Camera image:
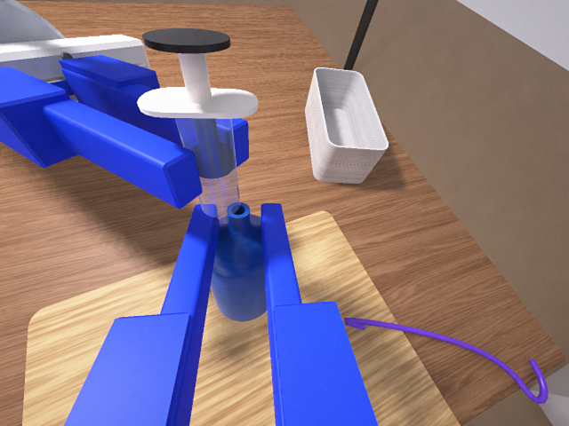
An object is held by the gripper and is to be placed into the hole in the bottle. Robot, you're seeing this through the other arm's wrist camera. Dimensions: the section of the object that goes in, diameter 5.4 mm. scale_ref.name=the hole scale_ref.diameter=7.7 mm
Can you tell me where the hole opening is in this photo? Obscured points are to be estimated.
(238, 209)
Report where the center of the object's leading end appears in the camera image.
(224, 220)
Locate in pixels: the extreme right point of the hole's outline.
(245, 209)
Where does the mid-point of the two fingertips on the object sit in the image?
(217, 162)
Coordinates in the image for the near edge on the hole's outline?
(239, 214)
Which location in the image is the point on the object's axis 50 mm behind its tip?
(205, 121)
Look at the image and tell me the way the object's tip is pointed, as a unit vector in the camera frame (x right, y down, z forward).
[-0.06, 0.66, 0.75]
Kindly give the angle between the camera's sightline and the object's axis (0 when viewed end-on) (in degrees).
41°
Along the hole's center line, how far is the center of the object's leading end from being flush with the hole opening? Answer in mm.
2.9 mm
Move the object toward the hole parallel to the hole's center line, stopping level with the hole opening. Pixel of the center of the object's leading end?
(225, 224)
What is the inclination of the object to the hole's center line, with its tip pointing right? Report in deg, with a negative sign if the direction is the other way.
1
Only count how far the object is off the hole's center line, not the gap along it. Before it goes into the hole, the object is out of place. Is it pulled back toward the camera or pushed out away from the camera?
Pulled back
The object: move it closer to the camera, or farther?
Farther
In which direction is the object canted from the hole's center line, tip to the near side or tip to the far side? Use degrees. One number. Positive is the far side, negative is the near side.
2
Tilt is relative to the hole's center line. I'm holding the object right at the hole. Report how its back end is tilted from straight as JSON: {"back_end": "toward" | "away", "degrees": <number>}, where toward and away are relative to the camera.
{"back_end": "toward", "degrees": 2}
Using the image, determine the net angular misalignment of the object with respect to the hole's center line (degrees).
2°
